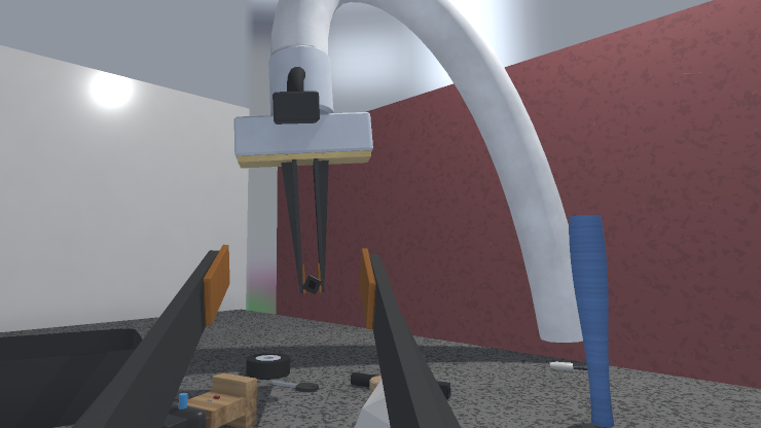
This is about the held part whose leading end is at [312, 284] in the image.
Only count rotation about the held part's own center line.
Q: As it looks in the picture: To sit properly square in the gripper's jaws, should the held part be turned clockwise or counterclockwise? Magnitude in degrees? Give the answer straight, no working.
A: Counterclockwise, 29.6°
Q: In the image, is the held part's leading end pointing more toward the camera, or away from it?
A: Toward
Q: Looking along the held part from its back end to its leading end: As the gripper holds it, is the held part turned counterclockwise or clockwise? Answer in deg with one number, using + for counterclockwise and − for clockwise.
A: 29.6
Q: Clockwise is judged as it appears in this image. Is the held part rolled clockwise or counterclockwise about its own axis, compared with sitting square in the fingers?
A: Clockwise
